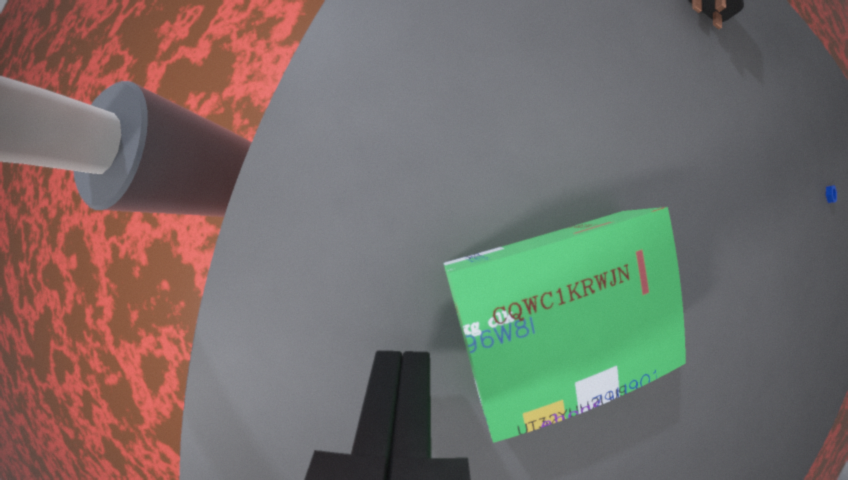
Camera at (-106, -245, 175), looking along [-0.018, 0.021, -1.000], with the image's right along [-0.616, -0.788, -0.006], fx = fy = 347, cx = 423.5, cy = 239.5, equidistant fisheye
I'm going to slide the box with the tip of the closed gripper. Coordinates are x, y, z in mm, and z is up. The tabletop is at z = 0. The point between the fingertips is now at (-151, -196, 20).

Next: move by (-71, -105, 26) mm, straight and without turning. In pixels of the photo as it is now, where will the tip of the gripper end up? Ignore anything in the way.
(669, 352)

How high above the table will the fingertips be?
46 mm

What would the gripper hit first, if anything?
The box
